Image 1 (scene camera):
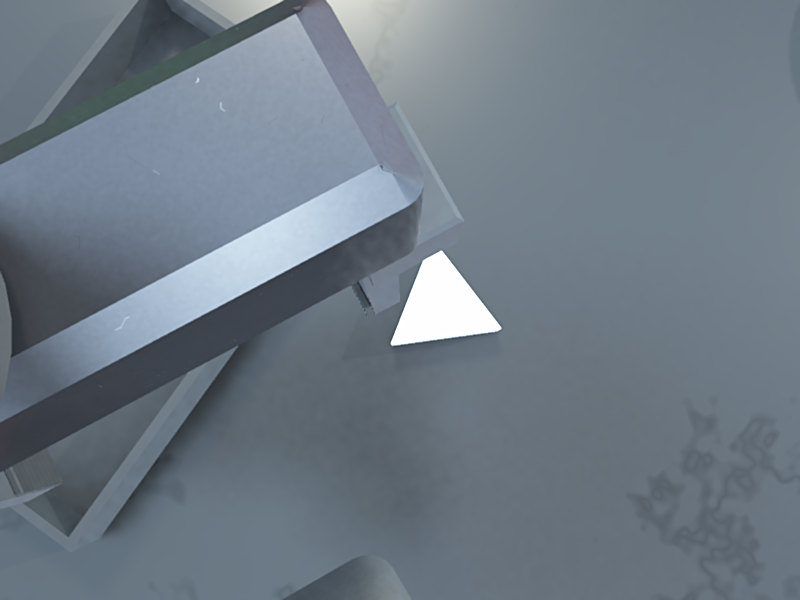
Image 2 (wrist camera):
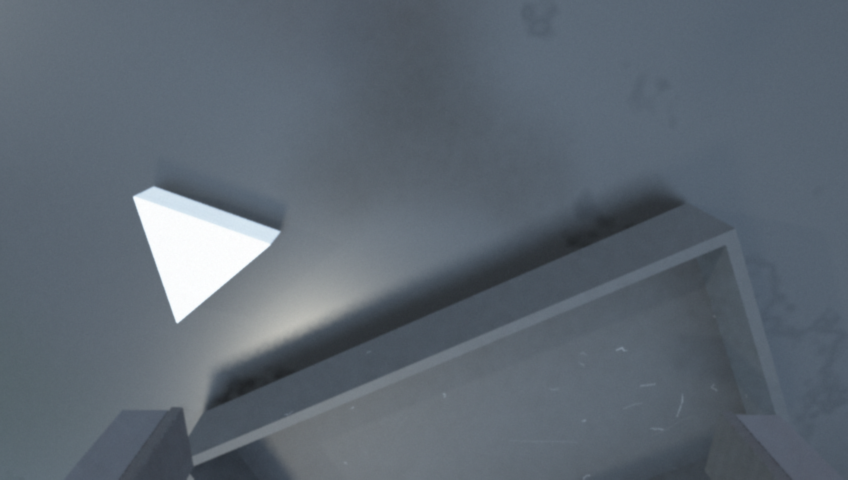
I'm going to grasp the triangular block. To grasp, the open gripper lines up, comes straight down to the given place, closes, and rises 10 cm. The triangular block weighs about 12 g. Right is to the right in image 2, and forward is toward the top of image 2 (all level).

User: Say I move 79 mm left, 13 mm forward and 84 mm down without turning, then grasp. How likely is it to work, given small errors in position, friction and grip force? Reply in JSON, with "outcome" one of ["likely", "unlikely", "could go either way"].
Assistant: {"outcome": "likely"}

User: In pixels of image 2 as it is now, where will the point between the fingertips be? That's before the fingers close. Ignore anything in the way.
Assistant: (215, 240)

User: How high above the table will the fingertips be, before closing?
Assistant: 7 mm

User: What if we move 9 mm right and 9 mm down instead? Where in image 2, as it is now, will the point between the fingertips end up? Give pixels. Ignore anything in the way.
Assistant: (491, 410)

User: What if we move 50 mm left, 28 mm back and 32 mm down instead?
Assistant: (266, 437)

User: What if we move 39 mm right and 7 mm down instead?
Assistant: (627, 413)

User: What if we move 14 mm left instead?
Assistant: (383, 438)

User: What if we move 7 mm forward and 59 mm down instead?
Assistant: (440, 284)
